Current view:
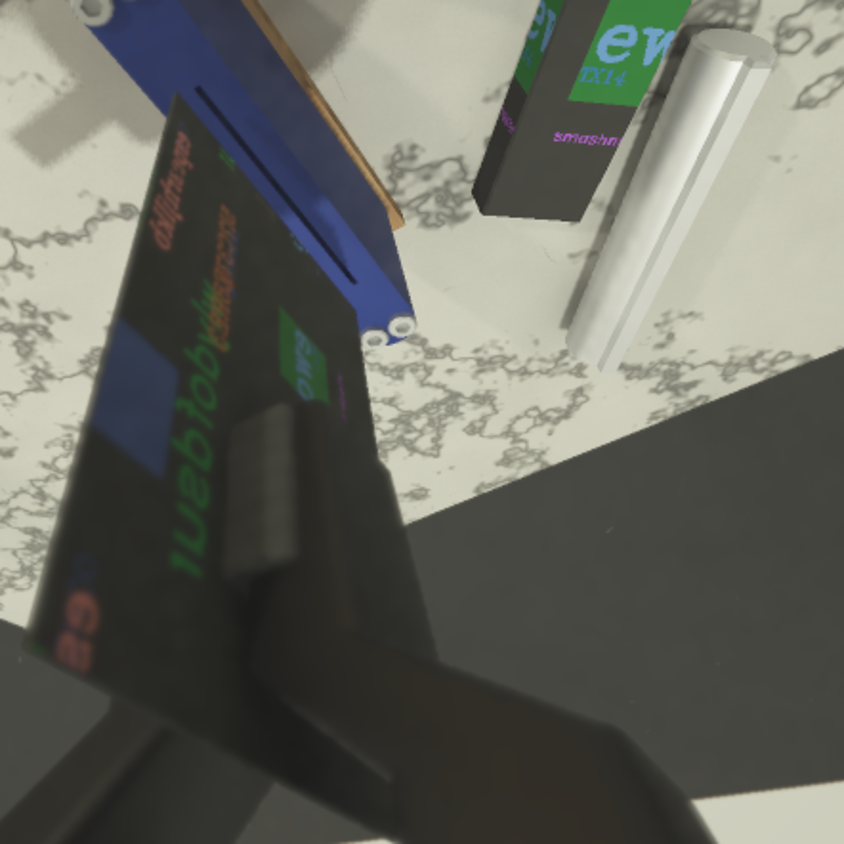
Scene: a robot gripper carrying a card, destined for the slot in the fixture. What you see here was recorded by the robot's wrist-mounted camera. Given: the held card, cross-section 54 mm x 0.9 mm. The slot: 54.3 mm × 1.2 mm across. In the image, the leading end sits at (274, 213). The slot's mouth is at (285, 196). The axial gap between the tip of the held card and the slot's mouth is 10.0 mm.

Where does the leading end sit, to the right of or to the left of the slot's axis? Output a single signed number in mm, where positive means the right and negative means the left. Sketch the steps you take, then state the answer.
Leading end at (274, 213), slot at (285, 196)
Gap along the axis ≈ 10.0 mm
Pushed straight in, it lands at (272, 182)
Its miss has a component of 11.8 px to the left
Scale that way ≈ 5.33 px/mm
Offset = 11.8 / 5.33 = 2.2 mm
=> -2.2
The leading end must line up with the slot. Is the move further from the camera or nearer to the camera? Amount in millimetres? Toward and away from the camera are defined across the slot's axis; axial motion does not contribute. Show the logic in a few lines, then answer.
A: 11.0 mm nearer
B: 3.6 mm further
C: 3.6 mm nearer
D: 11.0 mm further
Leading end at (274, 213), slot at (285, 196)
Gap along the axis ≈ 10.0 mm
Pushed straight in, it lands at (272, 182)
Its miss has a component of 16.0 px nearer to the camera
Scale that way ≈ 4.47 px/mm
Offset = 16.0 / 4.47 = 3.6 mm
=> B
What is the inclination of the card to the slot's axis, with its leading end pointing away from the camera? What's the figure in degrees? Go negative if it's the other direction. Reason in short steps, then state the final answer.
Leading end at (274, 213)
50 mm back along its center line: (277, 432)
If it were straight, that would be at (290, 452)
The difference has a component of 19.5 px nearer to the camera
At about 4.93 px/mm, that's 19.5 / 4.93 = 4.0 mm
Its back end leans asin(4.0 / 50) = 5° that way, so its leading end points further from the camera
=> 5
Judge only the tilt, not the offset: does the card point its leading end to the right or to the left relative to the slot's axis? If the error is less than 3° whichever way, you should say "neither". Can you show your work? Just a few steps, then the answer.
Leading end at (274, 213)
50 mm back along its center line: (277, 432)
If it were straight, that would be at (290, 452)
The difference has a component of 11.5 px to the left
At about 8.25 px/mm, that's 11.5 / 8.25 = 1.4 mm
Its back end leans asin(1.4 / 50) = 2° that way, so its leading end points to the right
=> neither
